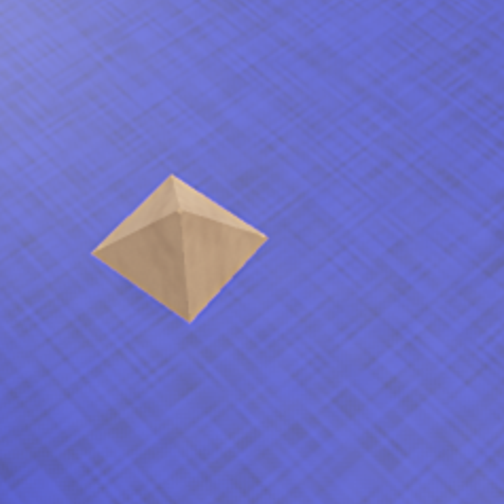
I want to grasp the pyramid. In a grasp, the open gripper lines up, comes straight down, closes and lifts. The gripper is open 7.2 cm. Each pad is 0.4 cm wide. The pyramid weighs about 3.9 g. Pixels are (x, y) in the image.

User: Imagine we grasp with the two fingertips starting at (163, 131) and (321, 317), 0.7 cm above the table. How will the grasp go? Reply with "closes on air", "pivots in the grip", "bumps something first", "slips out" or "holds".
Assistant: slips out
